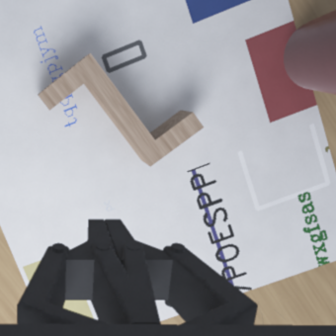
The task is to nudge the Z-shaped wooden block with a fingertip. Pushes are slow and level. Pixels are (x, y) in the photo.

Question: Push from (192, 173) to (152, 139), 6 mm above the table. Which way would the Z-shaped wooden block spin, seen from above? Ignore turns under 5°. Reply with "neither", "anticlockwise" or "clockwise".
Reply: neither
